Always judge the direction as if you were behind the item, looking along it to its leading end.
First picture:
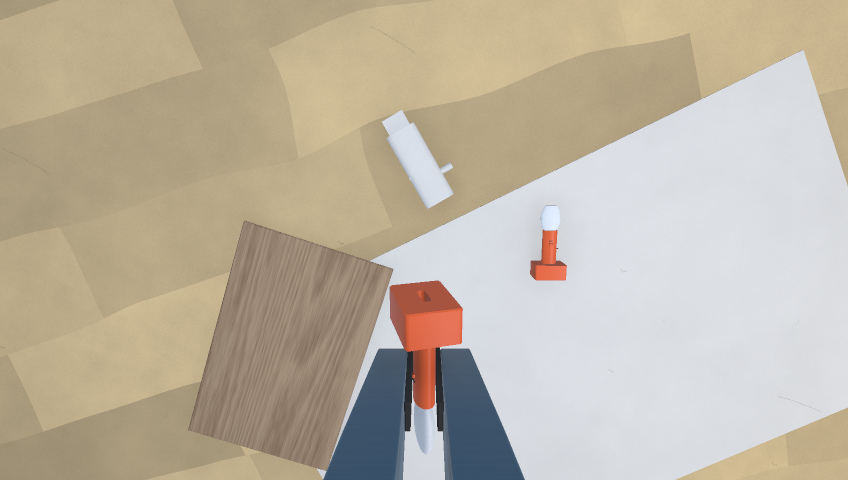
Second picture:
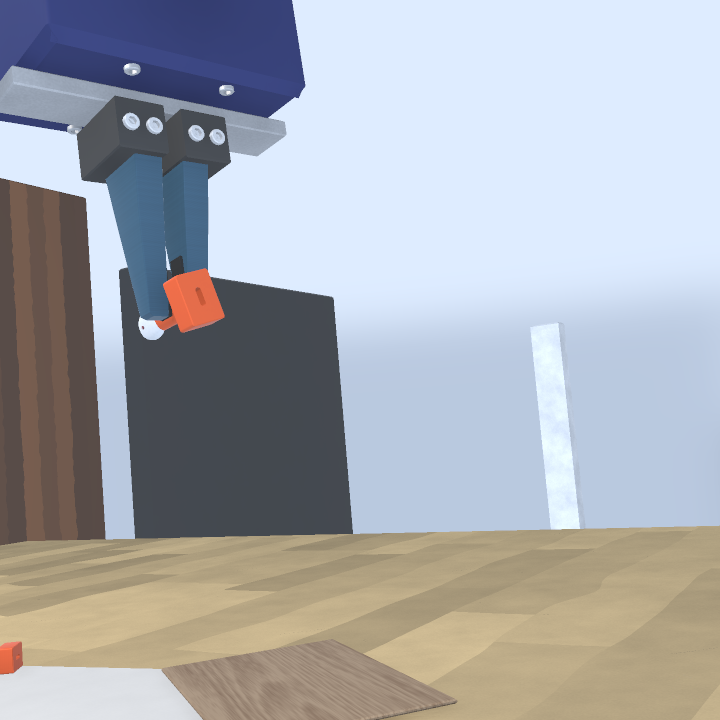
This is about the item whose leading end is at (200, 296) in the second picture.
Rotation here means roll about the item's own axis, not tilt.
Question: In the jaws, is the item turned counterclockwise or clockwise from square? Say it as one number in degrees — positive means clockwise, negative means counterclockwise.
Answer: 15.5

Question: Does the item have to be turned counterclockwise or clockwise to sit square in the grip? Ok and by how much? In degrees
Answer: 15.5° counterclockwise
